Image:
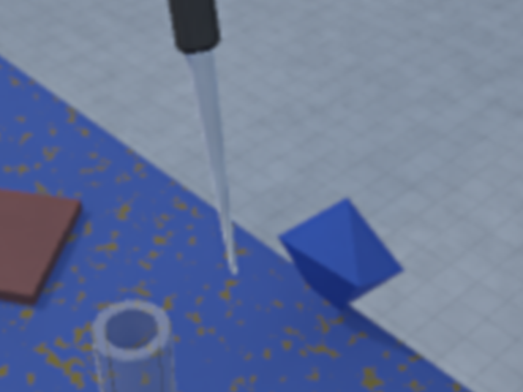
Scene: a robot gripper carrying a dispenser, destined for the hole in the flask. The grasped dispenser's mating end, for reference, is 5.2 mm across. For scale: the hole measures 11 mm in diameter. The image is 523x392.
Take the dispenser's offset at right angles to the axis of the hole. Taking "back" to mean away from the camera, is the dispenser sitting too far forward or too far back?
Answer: too far back

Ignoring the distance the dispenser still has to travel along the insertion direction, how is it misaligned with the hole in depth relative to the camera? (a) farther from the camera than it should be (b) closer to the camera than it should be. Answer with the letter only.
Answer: a

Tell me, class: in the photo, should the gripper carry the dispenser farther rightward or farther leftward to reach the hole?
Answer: It should carry it farther leftward.

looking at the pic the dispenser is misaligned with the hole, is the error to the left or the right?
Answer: to the right

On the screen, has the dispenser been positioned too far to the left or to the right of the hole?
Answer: It has been positioned too far to the right.

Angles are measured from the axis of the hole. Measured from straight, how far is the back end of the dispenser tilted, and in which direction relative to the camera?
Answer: 20°, away from the camera

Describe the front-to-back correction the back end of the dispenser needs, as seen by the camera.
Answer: Leaning toward the camera

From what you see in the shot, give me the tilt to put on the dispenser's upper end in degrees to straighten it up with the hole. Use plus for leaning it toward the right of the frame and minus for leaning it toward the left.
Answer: 7°

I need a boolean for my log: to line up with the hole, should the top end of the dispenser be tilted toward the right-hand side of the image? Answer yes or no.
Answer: yes
